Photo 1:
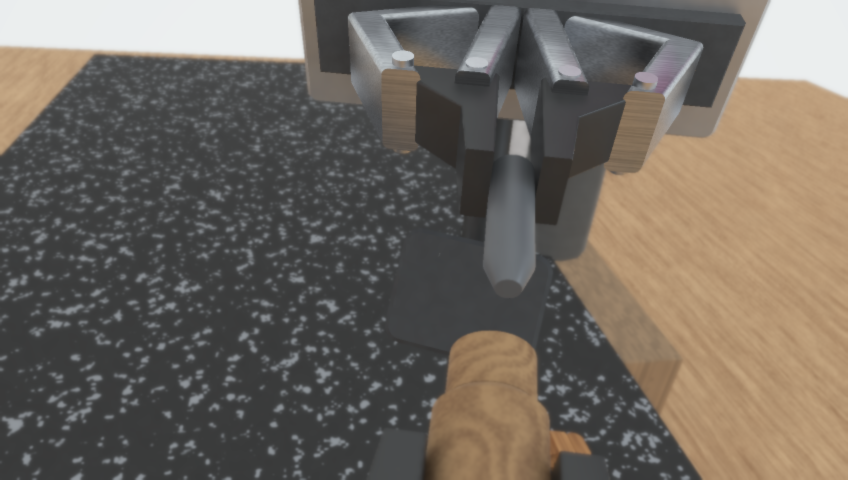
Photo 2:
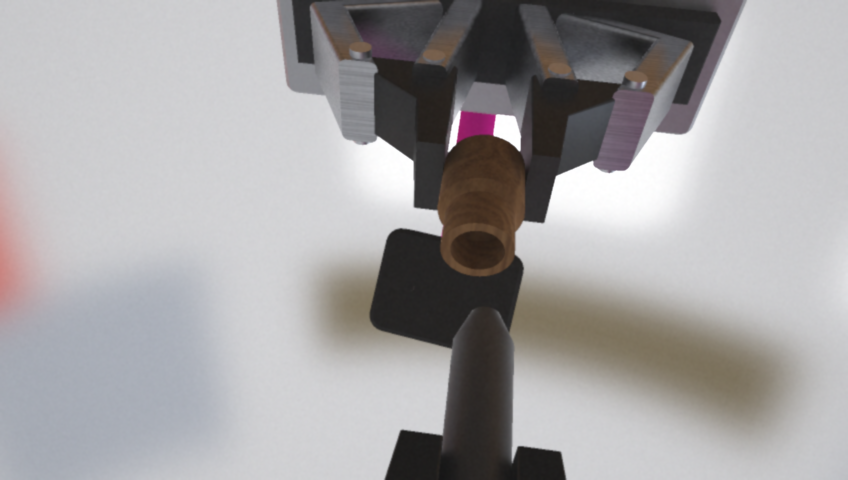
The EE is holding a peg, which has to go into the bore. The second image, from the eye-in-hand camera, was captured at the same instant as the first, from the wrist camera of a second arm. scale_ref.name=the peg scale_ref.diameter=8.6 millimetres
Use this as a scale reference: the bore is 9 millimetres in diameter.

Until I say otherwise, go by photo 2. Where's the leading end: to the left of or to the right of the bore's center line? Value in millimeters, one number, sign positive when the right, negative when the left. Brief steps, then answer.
Leading end at [485, 316], bore at [477, 250]
Gap along the axis ≈ 14.2 mm
Pushed straight in, it lands at [489, 248]
Its miss has a component of 12.0 px to the right
Scale that way ≈ 6.13 px/mm
Offset = 12.0 / 6.13 = 2.0 mm
Final answer: 2.0
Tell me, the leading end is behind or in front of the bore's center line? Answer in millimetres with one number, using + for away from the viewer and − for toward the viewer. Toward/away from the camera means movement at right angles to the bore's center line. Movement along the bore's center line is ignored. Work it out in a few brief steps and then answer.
Leading end at [485, 316], bore at [477, 250]
Gap along the axis ≈ 14.2 mm
Pushed straight in, it lands at [489, 248]
Its miss has a component of 3.3 px toward the viewer
Scale that way ≈ 4.33 px/mm
Offset = 3.3 / 4.33 = 0.8 mm
Final answer: -0.8
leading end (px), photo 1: [508, 289]
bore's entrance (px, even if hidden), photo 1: [493, 357]
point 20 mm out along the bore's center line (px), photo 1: [498, 258]
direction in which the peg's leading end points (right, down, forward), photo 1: [-0.12, 0.69, -0.72]
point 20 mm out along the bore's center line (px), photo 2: [468, 350]
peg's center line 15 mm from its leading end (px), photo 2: [479, 407]
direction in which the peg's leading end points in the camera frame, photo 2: [0.12, -0.69, 0.71]
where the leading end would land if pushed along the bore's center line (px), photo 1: [505, 362]
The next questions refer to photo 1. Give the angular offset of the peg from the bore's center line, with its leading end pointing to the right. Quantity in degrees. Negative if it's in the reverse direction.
0
